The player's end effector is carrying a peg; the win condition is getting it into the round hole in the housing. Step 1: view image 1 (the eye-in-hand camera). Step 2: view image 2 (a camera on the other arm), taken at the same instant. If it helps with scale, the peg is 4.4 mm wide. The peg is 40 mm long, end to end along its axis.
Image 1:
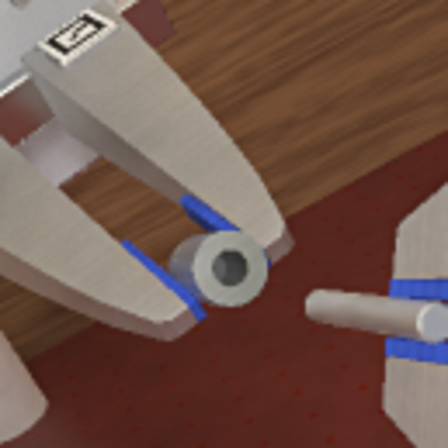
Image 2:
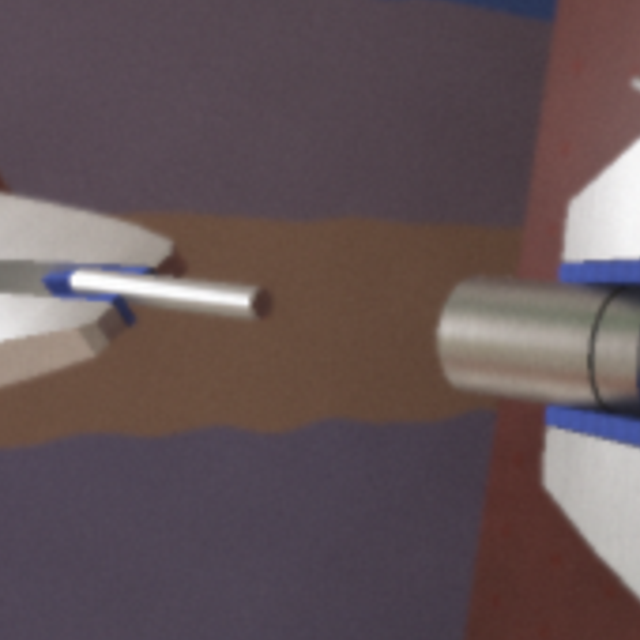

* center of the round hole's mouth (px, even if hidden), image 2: [475, 334]
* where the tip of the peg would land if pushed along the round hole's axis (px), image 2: [509, 329]
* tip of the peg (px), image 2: [263, 304]
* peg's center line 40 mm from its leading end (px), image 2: [83, 282]
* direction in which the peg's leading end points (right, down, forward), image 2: [0.75, 0.12, -0.65]
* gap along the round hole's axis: 39.6 mm
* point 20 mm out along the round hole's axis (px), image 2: [339, 319]
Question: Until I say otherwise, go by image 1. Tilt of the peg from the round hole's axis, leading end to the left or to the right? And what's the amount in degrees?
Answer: 0 deg
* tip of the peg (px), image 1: [319, 305]
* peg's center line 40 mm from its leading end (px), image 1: [437, 322]
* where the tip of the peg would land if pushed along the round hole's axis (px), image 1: [248, 301]
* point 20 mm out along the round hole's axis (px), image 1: [261, 266]
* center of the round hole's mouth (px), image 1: [230, 268]
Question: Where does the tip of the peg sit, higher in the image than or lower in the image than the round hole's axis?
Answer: lower
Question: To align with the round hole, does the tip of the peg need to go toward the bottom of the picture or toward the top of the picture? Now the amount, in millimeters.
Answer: up, 5.5 mm
